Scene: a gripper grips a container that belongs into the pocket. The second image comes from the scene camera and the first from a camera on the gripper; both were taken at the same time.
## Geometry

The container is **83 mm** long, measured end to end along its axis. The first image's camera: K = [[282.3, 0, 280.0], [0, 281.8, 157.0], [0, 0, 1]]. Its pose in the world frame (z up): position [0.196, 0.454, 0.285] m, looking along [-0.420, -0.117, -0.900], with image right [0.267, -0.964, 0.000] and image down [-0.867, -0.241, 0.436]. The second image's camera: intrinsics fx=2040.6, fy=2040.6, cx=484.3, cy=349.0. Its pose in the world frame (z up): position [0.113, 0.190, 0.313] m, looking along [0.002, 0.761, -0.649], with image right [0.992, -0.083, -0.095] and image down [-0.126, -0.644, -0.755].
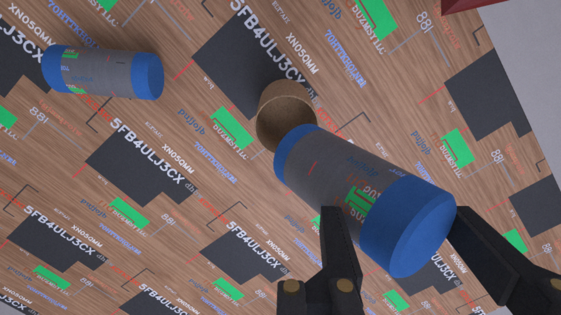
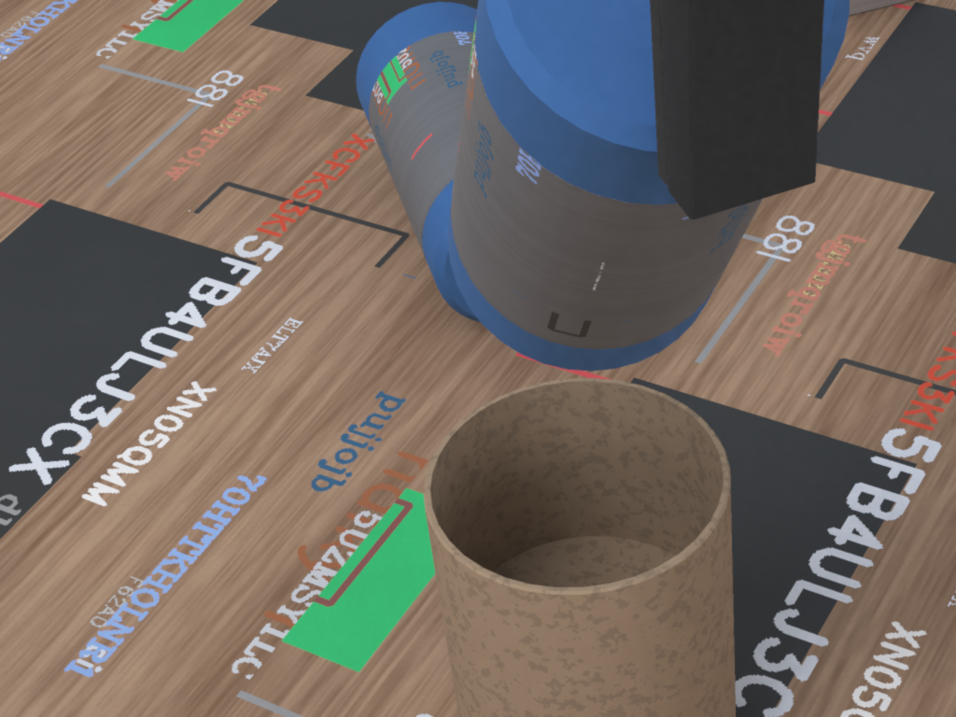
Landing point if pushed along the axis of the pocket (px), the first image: (295, 124)
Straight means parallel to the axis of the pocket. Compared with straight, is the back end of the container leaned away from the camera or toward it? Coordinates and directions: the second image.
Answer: Toward the camera
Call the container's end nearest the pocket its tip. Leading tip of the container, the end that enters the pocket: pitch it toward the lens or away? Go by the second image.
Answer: Toward the lens
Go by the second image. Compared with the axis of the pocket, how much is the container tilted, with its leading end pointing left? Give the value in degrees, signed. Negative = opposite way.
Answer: 8
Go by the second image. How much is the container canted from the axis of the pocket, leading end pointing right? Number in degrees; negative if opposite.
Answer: -8
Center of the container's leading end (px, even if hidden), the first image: (299, 153)
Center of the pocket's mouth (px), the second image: (575, 478)
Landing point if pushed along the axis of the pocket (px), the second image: (603, 500)
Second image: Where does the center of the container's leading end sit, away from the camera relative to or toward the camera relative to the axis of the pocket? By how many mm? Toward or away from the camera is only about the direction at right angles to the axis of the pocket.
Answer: Toward, 6 mm
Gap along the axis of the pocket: 53 mm
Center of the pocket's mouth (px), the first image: (286, 127)
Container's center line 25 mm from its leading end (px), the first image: (327, 172)
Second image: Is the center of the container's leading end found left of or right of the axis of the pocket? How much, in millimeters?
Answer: Right, 4 mm
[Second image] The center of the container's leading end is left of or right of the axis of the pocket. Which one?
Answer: Right
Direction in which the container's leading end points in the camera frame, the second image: [-0.07, 0.30, 0.95]
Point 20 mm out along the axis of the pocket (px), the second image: (567, 387)
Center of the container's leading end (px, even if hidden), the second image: (583, 244)
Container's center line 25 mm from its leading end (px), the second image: (603, 179)
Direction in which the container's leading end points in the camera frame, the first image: [-0.55, -0.41, 0.73]
